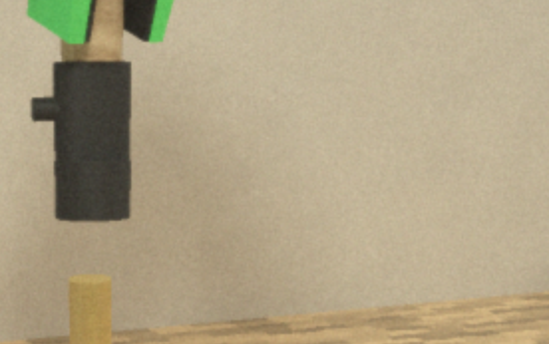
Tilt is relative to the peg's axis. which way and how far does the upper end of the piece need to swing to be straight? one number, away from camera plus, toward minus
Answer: -4°
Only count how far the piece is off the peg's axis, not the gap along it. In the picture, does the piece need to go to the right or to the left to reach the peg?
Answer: It needs to go to the left.
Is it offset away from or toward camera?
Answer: Toward
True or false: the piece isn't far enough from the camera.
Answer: True
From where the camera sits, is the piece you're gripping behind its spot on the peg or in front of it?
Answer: In front
